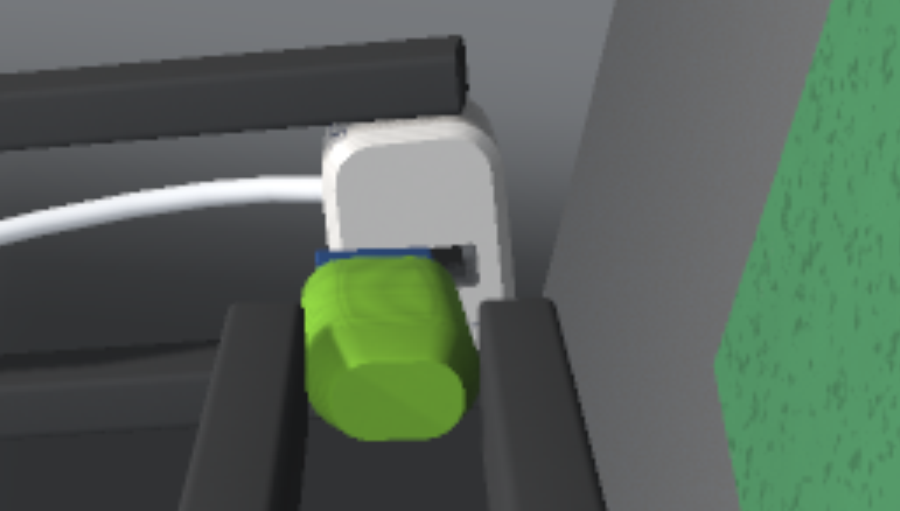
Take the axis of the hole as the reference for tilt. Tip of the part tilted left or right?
Left

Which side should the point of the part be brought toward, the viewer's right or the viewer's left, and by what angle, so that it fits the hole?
The viewer's right, 2.1°

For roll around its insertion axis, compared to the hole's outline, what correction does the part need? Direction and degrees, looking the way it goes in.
Counterclockwise 4.7°

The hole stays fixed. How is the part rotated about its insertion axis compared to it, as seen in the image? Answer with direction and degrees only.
clockwise 4.7 degrees

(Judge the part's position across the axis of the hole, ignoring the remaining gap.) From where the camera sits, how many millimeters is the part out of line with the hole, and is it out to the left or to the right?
5.2 mm, to the left

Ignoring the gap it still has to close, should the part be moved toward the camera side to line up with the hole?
No

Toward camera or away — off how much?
4.2 mm toward the camera.

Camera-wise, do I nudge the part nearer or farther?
farther
